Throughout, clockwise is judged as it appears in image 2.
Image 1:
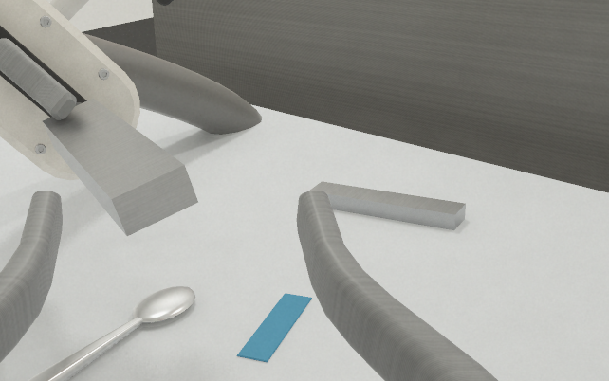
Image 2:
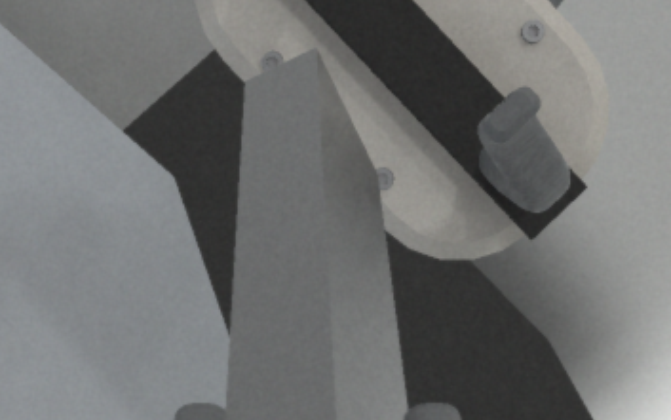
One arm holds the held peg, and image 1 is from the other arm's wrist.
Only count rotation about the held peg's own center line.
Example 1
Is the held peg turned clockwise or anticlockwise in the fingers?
Anticlockwise

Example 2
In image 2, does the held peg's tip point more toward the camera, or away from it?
Away
